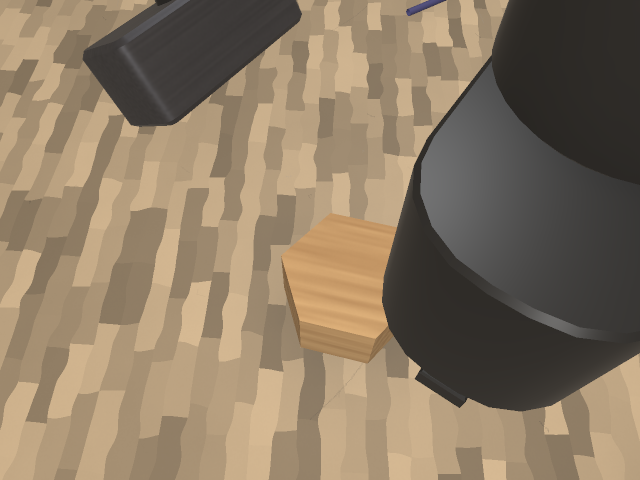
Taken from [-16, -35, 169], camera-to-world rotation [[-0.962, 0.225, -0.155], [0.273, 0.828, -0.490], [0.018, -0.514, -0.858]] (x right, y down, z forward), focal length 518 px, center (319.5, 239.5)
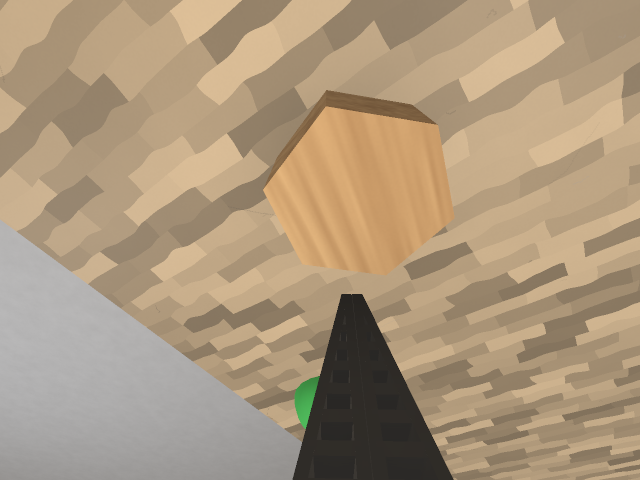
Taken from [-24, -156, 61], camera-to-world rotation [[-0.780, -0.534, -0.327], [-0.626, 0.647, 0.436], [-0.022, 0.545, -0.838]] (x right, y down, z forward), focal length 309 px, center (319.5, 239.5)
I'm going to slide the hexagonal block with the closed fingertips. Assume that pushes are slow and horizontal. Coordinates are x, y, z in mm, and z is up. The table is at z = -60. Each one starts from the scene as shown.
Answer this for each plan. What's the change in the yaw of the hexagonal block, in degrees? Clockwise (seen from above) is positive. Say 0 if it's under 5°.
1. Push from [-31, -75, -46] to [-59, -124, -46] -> 0
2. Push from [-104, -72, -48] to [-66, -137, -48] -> -23
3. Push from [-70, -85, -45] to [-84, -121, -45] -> -23
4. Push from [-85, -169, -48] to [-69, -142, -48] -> 0
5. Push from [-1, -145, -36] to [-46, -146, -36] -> 15
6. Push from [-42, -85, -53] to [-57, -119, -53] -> 0
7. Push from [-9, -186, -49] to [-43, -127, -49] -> -20
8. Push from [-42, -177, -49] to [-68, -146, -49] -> 15
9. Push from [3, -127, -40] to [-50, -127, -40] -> 0
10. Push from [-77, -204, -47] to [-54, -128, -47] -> -23
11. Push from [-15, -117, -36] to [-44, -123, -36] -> 0
